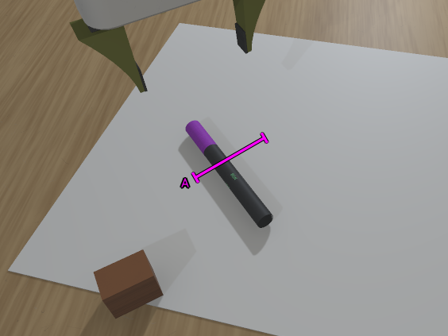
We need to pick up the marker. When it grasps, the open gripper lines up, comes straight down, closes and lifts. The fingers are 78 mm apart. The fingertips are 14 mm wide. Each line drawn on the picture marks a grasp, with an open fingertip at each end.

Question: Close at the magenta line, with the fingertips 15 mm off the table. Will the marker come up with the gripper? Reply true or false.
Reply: false
